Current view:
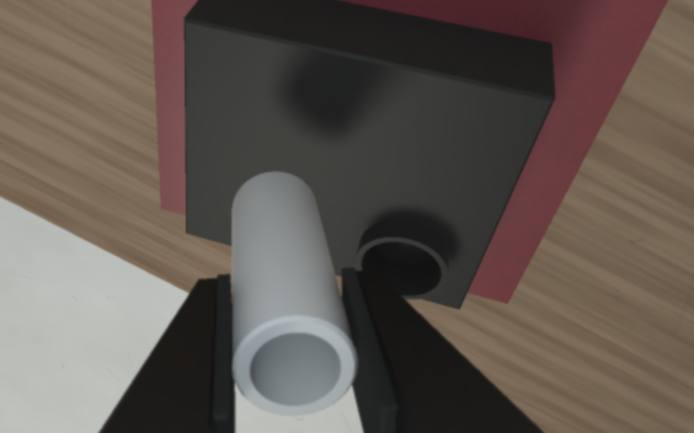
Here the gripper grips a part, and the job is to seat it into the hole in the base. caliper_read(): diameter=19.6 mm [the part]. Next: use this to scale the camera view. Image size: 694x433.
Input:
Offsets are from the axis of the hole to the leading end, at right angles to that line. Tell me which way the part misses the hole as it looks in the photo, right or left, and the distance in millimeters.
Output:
Left, 33.3 millimeters
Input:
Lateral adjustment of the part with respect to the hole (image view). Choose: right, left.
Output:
Right
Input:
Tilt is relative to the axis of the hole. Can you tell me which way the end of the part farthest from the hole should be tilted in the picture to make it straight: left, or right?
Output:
Left
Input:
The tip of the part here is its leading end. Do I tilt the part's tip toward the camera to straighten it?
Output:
Yes.
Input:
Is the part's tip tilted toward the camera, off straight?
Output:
No.
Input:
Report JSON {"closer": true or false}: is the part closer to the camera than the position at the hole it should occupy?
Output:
{"closer": true}
